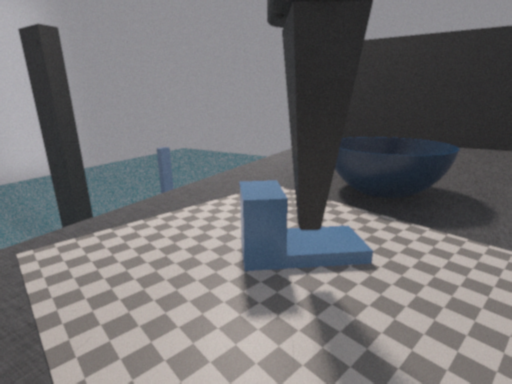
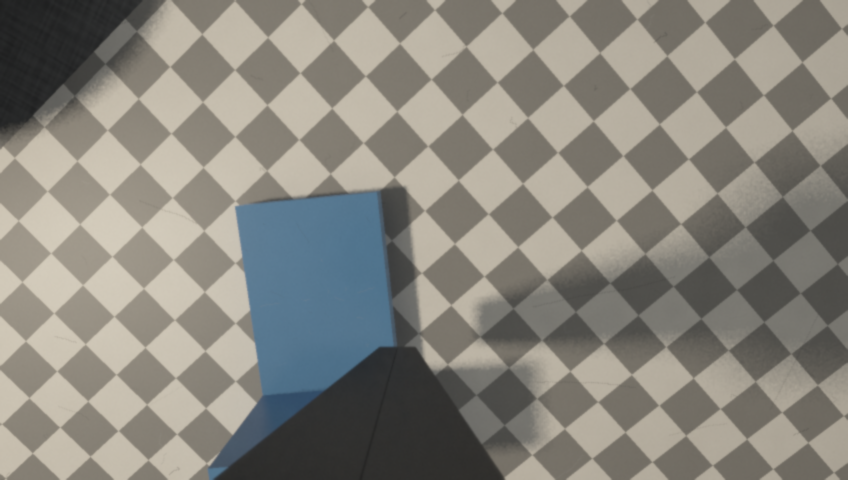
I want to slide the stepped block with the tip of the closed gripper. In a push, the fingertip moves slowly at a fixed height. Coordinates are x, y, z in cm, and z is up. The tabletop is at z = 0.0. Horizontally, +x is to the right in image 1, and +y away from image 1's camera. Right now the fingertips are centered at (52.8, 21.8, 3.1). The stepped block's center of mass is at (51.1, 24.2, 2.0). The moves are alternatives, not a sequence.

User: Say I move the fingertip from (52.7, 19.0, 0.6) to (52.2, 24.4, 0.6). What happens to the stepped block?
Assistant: It slides, and turns counterclockwise by about 20° (seen from above).

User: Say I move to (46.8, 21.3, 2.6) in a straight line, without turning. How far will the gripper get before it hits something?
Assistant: About 0.6 cm

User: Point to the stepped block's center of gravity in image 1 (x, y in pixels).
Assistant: (279, 229)

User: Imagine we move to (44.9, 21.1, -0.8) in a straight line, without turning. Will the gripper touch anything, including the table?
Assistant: Yes.

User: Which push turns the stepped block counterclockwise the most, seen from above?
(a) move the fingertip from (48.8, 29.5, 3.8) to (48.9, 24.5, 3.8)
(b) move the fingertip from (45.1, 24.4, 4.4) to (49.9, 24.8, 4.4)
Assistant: (a)

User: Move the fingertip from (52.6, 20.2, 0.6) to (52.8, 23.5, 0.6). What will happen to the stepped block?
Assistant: It slides, and turns counterclockwise by about 20° (seen from above).

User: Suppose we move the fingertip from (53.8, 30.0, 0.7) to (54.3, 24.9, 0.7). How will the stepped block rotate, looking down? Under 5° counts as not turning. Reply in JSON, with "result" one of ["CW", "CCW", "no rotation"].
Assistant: {"result": "CW"}

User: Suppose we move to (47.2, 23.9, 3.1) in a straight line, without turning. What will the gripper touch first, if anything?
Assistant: The stepped block

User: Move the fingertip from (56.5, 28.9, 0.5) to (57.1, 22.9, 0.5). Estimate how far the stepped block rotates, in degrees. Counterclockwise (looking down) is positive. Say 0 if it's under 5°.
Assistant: -37

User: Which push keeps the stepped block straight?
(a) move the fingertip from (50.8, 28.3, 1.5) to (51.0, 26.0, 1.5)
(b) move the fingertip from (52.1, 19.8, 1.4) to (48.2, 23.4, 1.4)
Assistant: (a)

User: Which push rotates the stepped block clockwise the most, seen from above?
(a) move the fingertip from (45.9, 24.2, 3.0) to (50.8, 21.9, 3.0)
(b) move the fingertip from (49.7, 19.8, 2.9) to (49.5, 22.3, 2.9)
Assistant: (b)
